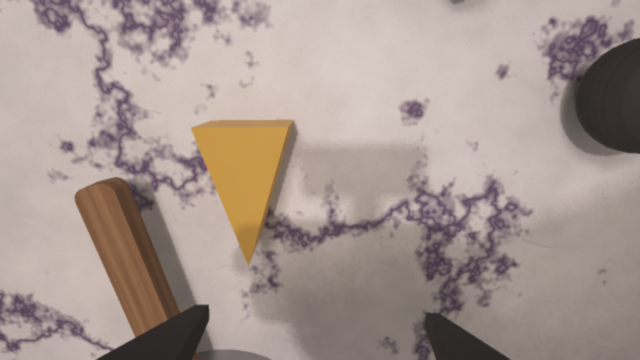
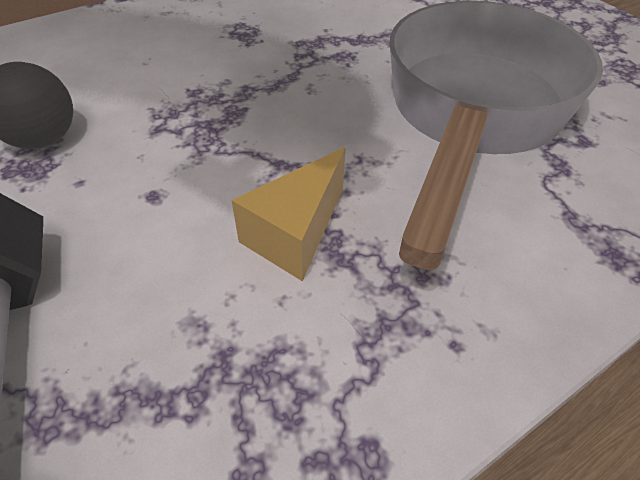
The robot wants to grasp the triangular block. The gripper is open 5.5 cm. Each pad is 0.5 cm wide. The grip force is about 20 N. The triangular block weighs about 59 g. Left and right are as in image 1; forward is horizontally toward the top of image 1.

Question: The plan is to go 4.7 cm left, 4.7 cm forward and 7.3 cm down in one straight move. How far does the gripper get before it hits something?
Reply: All the way
